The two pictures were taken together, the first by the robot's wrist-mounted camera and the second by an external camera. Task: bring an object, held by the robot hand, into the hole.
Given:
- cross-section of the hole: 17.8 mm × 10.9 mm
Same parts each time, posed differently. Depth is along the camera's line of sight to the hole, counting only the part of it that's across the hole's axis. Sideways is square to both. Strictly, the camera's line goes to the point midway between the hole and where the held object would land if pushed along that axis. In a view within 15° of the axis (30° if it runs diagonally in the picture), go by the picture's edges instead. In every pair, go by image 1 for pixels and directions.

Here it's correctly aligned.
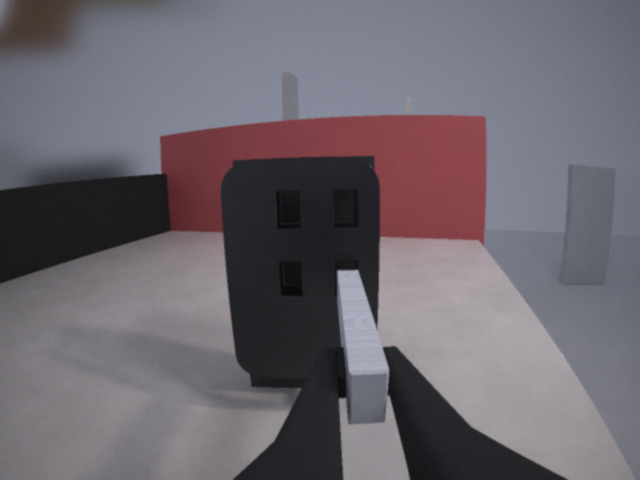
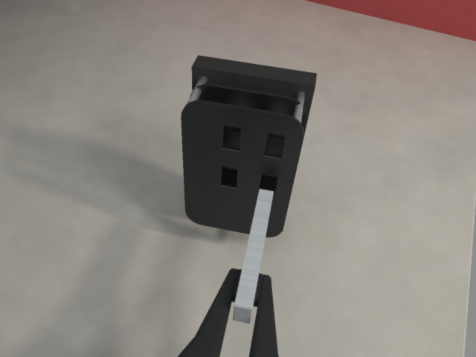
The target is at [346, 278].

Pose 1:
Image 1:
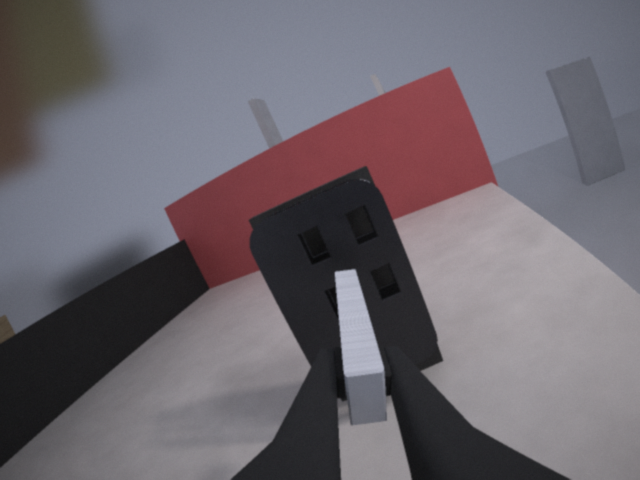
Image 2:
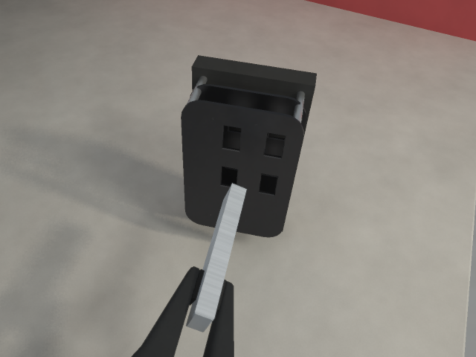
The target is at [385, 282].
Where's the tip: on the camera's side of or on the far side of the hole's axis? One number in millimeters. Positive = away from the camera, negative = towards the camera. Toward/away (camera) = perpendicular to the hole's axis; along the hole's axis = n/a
-15.2

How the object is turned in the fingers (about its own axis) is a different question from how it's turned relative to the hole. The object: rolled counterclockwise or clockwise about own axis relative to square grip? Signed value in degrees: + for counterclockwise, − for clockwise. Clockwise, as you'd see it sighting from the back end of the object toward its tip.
+6.3

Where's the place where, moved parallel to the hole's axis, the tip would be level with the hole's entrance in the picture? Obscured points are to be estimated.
[343, 269]

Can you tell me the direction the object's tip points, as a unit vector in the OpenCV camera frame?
[0.01, -0.20, 0.98]

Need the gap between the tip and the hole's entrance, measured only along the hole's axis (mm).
28.9

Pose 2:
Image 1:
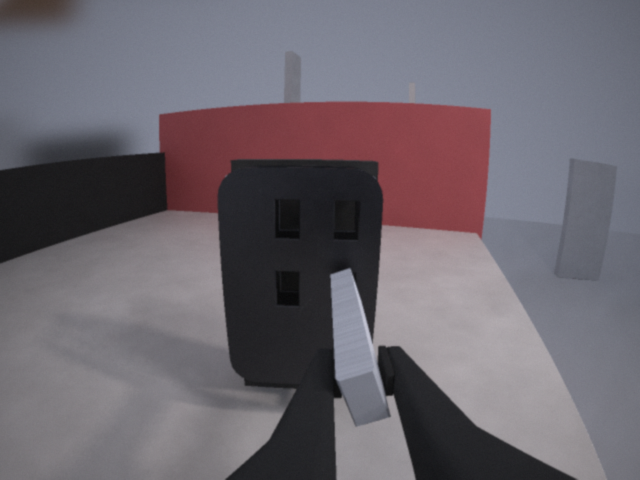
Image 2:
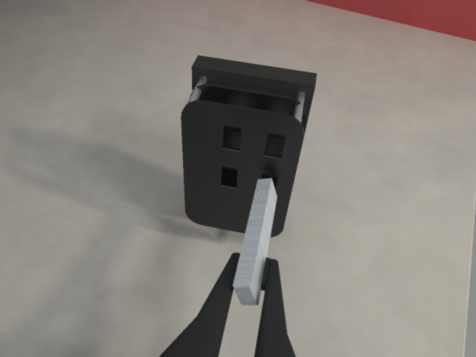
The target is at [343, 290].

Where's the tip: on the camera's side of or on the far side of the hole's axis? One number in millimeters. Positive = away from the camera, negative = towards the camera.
-5.0

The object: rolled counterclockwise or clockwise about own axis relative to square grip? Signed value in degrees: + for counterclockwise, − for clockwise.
+17.9

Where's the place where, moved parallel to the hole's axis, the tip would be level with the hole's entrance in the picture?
[344, 280]

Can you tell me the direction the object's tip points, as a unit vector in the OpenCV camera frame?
[0.01, -0.20, 0.98]

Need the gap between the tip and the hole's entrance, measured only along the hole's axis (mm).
7.7

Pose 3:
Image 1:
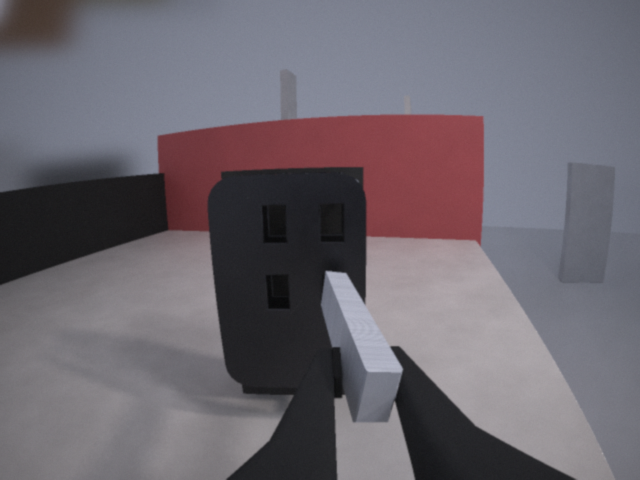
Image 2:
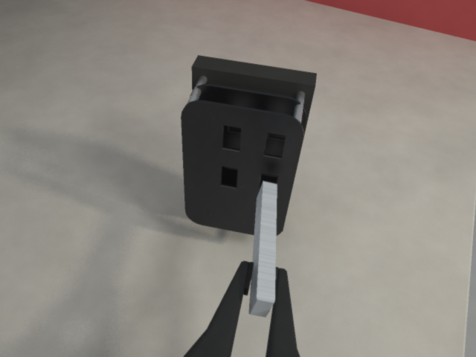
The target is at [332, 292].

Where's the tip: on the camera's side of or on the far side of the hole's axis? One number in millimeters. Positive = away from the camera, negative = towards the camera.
-6.0

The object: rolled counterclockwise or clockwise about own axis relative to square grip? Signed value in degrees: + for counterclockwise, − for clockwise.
-8.8

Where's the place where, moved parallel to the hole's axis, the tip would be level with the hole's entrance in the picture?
[332, 280]

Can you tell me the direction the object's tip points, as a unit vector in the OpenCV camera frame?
[-0.09, -0.18, 0.98]

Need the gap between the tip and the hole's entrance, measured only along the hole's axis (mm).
11.5

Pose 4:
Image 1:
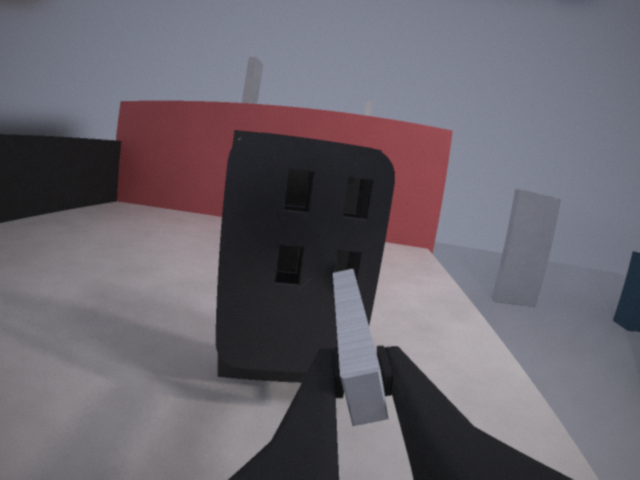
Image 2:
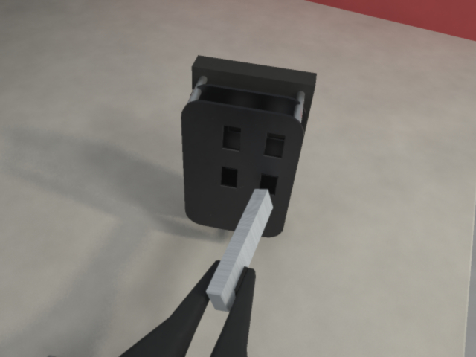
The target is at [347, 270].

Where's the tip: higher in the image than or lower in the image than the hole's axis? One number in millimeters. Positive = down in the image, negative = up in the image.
+5.6

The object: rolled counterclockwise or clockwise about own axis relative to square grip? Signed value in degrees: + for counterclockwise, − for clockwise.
+11.2

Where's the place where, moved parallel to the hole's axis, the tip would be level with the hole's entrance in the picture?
[343, 282]

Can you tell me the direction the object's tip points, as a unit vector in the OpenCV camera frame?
[0.01, -0.20, 0.98]

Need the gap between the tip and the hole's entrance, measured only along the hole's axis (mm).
6.8

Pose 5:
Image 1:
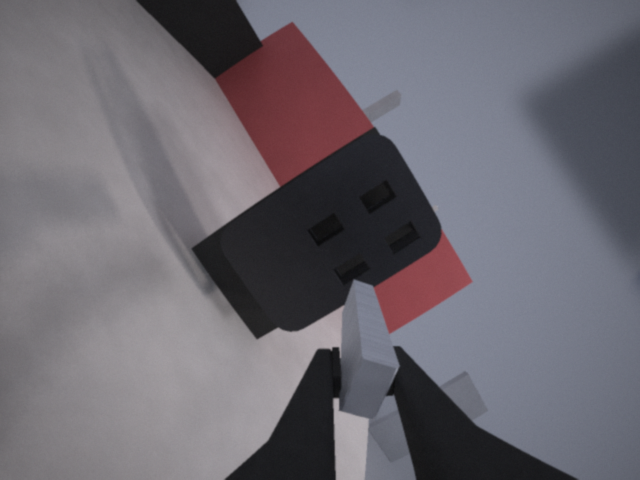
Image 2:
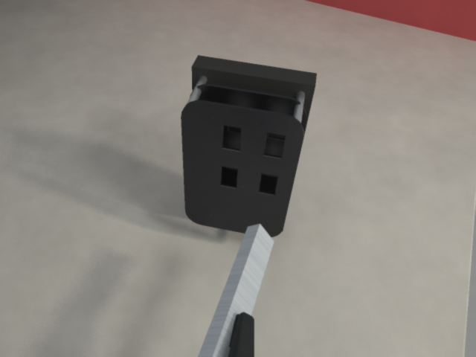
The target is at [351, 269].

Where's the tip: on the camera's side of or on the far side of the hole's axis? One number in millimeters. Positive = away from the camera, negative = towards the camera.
+2.0

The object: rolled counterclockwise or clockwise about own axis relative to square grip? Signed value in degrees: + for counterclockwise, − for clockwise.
-19.3

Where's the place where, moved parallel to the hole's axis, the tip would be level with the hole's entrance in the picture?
[351, 273]

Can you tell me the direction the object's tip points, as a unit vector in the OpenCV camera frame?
[0.07, -0.10, 0.99]

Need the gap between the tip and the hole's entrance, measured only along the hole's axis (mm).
40.6
